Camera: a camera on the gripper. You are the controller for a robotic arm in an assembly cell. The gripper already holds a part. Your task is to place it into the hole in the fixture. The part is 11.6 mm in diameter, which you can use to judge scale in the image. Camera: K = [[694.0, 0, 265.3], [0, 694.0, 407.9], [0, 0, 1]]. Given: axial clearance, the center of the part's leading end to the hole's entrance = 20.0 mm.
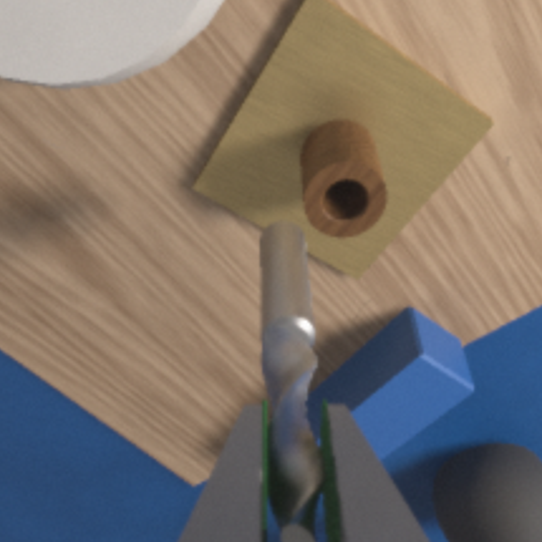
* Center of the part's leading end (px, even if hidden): [282, 239]
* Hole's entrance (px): [345, 201]
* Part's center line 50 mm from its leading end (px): [289, 362]
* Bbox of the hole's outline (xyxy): [322, 180, 367, 221]
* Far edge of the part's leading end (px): [284, 254]
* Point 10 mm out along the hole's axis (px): [348, 220]
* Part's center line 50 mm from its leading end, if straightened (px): [286, 370]
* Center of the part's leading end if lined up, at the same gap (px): [351, 240]
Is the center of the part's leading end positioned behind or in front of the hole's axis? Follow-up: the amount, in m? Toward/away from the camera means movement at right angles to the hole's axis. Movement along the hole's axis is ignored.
In front, 0.0028 m
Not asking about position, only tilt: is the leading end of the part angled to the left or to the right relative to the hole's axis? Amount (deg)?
Left, 1°
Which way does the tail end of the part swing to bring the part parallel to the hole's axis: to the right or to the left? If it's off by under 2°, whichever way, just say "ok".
ok
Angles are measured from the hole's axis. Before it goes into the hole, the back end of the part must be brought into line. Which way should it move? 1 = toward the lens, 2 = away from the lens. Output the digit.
2
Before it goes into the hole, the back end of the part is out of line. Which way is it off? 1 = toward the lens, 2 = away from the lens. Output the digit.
1
